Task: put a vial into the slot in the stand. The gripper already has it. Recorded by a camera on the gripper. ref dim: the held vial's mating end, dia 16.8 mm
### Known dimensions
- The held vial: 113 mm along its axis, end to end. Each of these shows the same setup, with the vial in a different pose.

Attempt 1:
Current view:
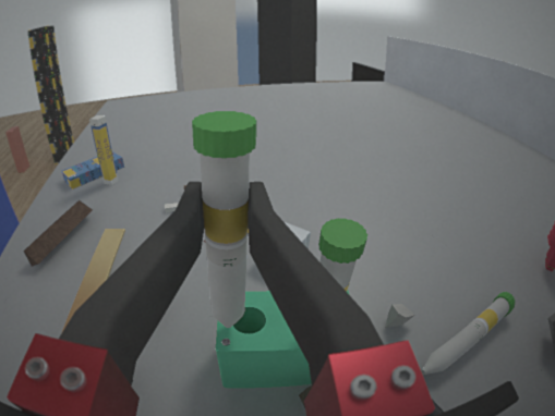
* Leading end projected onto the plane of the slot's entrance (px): (228, 327)

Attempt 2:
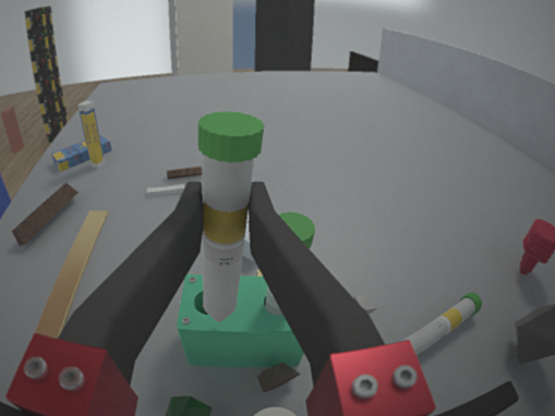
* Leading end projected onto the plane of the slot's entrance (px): (219, 324)

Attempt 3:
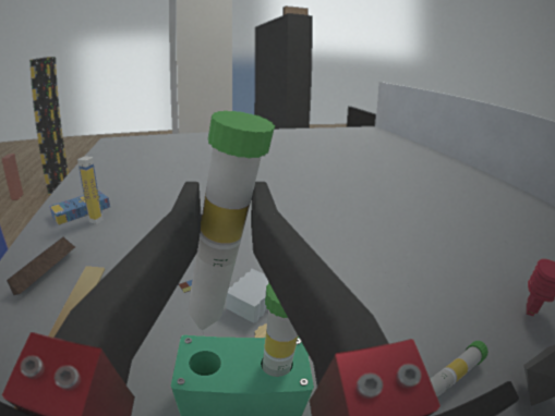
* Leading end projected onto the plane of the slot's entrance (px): (205, 356)

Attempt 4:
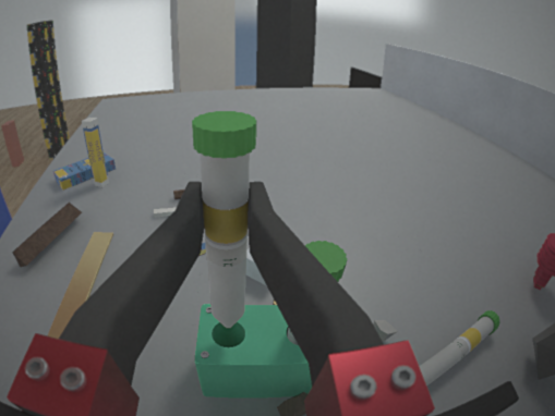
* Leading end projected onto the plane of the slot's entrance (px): (228, 333)

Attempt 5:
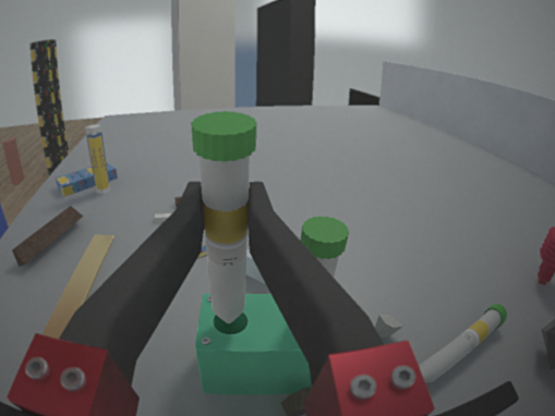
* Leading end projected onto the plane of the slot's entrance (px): (228, 320)

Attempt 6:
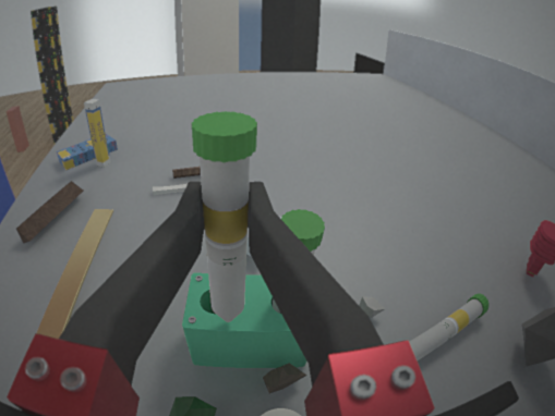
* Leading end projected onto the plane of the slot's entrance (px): (228, 322)

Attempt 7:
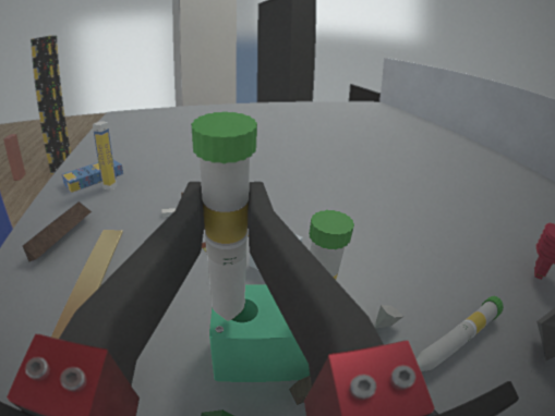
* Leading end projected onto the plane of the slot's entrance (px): (228, 320)

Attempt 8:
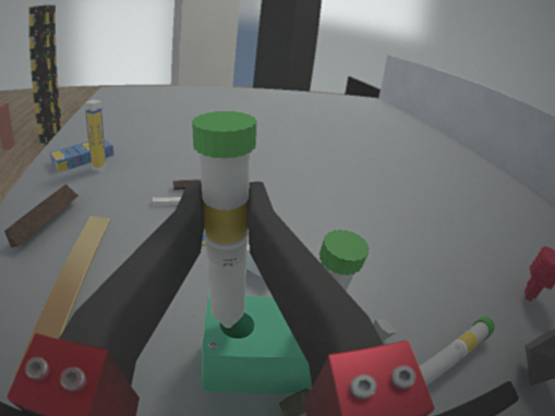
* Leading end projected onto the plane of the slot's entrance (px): (228, 325)
